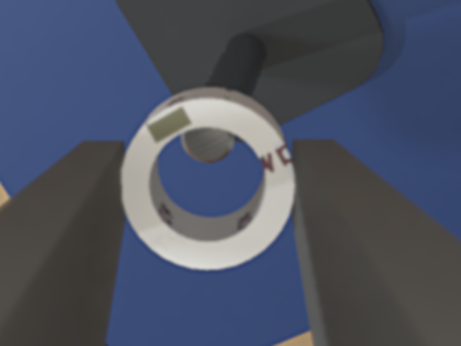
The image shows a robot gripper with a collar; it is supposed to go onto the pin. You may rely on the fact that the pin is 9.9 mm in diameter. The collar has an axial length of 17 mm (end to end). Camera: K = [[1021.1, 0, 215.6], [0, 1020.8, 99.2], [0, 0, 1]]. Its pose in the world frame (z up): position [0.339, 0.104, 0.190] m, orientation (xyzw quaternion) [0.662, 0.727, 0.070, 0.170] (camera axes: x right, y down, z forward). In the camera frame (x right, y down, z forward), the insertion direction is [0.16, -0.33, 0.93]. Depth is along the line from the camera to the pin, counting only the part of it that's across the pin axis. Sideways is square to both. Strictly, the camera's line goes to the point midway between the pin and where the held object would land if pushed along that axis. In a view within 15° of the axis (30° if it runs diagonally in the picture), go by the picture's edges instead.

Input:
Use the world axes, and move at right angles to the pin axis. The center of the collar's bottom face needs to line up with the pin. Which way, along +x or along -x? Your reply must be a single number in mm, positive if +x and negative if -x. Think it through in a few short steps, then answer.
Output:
Move right ≈ -2.5 mm, along [0.31, 0.95, 0.00]
Move farther from the camera ≈ -2.8 mm, along [0.95, -0.31, 0.00]
x: -2.5 × 0.31 + -2.8 × 0.95 = -3.4 mm
So: -3.4

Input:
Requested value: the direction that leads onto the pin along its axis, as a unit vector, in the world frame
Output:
[0.00, 0.00, -1.00]

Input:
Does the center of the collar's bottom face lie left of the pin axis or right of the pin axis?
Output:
Right

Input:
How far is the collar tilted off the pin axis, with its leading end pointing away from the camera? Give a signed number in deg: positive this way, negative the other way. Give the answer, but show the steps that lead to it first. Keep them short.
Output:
Leading end at [210, 165]
10 mm back along its center line: [208, 176]
If it were straight, that would be at [201, 188]
The difference has a component of 13.0 px closer to the camera
At about 5.33 px/mm, that's 13.0 / 5.33 = 2.4 mm
Its back end leans asin(2.4 / 10) = 14° that way, so its leading end points farther from the camera
So: +14

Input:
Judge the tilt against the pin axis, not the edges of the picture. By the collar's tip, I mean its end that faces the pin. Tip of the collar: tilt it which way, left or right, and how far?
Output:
2° to the right

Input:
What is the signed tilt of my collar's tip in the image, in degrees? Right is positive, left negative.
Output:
-2°

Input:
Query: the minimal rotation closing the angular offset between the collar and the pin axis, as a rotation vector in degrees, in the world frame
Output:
[6, 13, 0]
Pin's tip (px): [206, 139]
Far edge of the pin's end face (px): [198, 158]
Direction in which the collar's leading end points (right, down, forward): [0.03, -0.12, 0.99]
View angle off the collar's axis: 11°
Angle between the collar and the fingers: 6°
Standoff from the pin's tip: 3.6 mm
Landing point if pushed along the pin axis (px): [213, 157]
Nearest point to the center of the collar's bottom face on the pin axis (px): [203, 146]
